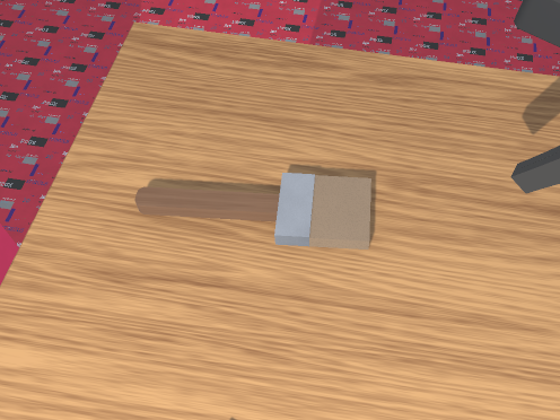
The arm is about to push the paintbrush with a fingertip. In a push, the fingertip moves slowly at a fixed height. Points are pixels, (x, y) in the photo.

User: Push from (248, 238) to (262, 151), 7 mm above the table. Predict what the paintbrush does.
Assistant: It slides, and turns clockwise by about 45° (seen from above).
